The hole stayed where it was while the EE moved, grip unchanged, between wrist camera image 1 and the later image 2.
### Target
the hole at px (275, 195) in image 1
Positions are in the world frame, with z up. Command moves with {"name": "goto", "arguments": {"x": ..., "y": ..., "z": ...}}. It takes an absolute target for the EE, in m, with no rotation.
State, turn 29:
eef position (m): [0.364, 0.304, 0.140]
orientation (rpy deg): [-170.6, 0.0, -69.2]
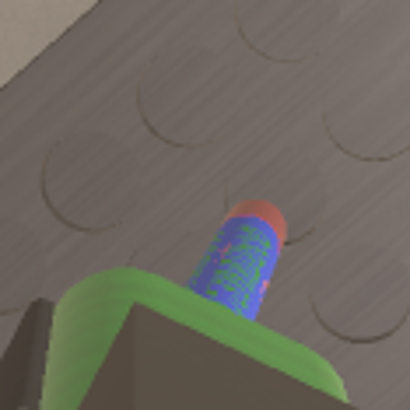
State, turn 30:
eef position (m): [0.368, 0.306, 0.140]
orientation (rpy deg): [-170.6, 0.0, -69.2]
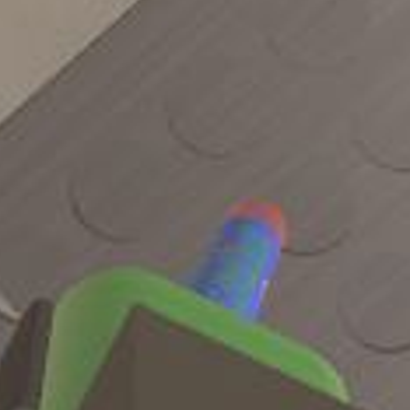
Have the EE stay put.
{"name": "goto", "arguments": {"x": 0.368, "y": 0.306, "z": 0.140}}
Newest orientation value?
[-170.6, 0.0, -69.2]
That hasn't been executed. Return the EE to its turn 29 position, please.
{"name": "goto", "arguments": {"x": 0.364, "y": 0.304, "z": 0.140}}
